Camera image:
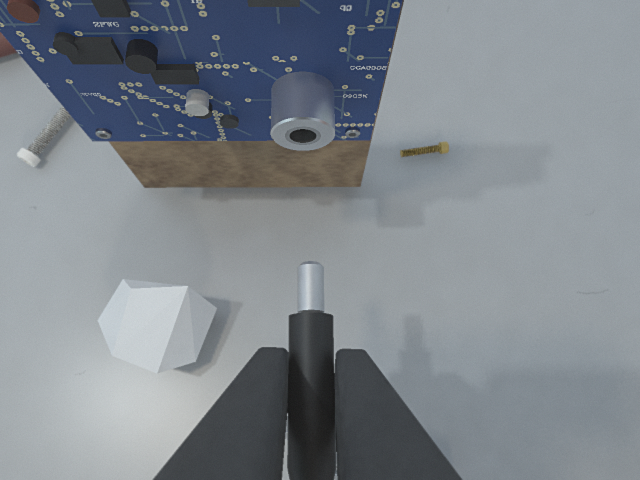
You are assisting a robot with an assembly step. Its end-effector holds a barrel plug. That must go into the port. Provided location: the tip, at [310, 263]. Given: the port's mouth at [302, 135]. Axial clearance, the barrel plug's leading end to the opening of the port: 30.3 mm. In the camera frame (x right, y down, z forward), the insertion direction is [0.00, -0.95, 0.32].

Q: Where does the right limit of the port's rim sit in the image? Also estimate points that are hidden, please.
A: [316, 135]
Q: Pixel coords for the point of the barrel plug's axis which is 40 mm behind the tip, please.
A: [311, 474]
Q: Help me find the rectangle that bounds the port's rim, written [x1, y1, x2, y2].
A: [289, 128, 316, 142]
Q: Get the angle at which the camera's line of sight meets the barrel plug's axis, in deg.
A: 75 deg
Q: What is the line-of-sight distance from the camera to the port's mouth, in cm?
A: 11.6 cm
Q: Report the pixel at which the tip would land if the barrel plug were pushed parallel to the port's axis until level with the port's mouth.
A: [310, 135]
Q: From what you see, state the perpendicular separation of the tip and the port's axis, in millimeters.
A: 1.7 mm
